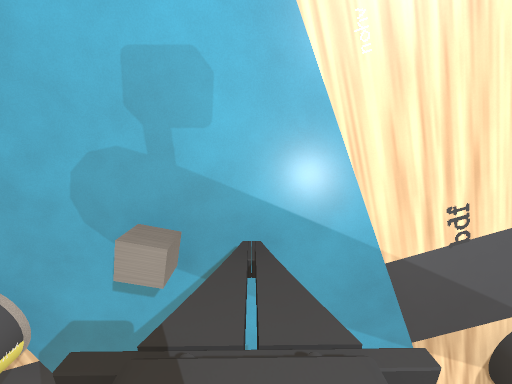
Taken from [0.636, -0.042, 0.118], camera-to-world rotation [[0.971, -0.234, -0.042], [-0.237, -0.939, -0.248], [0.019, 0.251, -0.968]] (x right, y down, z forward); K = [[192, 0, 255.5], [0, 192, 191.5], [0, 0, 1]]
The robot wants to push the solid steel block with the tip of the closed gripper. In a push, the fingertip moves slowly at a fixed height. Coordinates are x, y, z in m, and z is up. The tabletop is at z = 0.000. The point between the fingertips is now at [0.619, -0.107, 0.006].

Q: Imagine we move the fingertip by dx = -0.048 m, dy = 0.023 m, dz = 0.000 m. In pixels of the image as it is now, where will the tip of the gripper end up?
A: [169, 234]

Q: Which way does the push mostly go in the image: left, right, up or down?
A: left

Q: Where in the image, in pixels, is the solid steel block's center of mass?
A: [149, 254]

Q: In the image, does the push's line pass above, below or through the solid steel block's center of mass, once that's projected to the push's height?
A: Above it

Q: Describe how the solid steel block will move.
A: It slides, and turns counterclockwise by about 30° (seen from above).

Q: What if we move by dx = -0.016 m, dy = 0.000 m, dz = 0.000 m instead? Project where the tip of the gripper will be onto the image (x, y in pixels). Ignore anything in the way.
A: [227, 254]

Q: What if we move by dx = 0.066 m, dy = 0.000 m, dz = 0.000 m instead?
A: [352, 225]

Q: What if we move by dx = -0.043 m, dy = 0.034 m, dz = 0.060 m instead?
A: [96, 286]
